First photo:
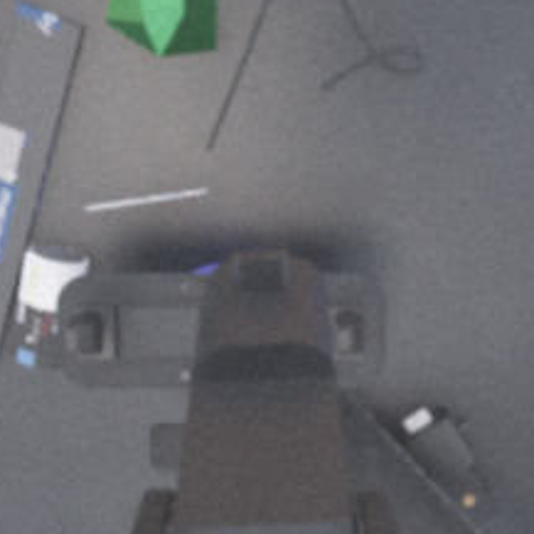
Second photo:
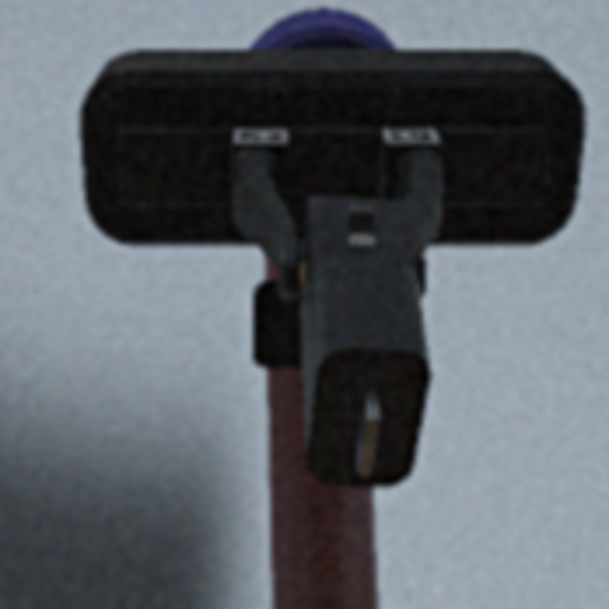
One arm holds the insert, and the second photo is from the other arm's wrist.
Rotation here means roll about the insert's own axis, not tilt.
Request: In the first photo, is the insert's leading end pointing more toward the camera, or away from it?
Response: away
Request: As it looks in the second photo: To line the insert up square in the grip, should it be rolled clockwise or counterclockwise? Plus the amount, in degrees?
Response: 4° counterclockwise
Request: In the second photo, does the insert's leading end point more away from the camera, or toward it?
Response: toward
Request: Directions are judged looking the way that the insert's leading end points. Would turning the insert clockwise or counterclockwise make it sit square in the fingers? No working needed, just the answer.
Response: clockwise
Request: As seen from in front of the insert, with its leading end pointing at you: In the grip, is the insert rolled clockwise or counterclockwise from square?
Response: clockwise
